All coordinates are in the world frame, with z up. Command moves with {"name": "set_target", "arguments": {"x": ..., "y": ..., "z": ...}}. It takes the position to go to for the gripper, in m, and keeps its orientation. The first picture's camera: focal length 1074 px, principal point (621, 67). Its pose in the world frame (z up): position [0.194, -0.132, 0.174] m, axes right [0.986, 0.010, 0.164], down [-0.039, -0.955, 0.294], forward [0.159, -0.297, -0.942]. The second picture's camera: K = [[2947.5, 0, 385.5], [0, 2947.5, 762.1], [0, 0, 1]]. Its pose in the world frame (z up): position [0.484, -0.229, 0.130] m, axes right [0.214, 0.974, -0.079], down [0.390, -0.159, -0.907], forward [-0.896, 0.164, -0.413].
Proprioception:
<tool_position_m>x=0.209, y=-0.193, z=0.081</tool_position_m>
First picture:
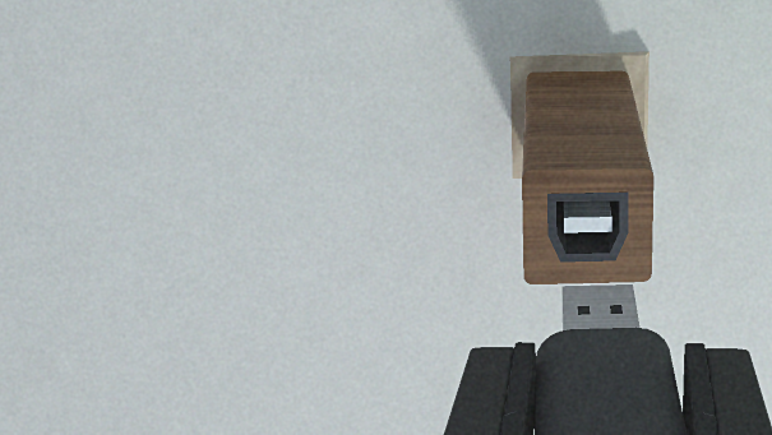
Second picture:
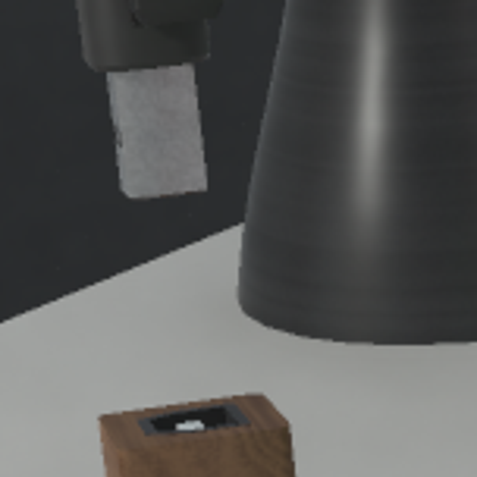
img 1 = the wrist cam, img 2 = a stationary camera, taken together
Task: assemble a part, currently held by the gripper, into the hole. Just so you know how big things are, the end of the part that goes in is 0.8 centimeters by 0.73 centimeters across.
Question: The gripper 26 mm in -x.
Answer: {"name": "set_target", "arguments": {"x": 0.183, "y": -0.193, "z": 0.081}}
